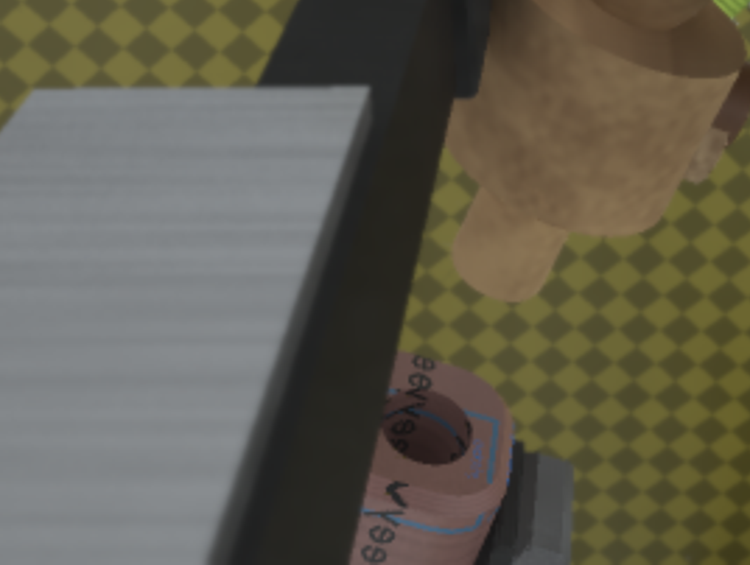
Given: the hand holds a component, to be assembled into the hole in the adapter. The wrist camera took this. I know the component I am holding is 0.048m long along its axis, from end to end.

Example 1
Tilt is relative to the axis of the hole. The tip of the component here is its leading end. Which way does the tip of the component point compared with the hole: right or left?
Left
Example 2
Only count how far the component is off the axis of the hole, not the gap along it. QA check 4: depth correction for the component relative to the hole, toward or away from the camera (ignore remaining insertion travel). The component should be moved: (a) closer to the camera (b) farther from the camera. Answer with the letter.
b
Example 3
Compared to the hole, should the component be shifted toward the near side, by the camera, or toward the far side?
Toward the far side, 3.5 mm.
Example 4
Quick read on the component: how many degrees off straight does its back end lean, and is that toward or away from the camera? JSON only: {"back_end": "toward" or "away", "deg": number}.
{"back_end": "away", "deg": 2}
